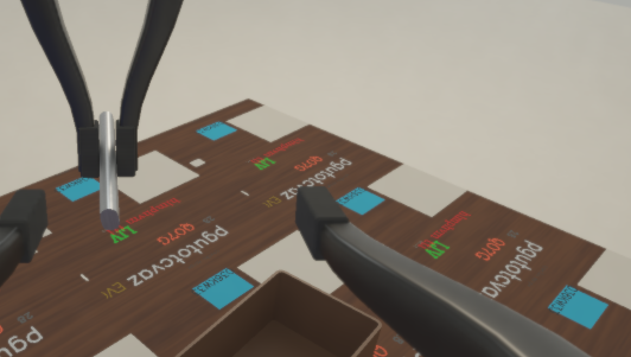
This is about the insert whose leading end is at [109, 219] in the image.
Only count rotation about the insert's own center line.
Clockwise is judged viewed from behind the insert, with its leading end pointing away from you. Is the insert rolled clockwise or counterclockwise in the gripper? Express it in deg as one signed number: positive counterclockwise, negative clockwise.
-10

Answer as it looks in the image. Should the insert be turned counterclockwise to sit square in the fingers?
No

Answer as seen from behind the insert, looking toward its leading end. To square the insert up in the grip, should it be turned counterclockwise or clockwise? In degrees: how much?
Counterclockwise, 10 deg

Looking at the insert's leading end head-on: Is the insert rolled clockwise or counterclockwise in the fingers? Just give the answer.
Counterclockwise
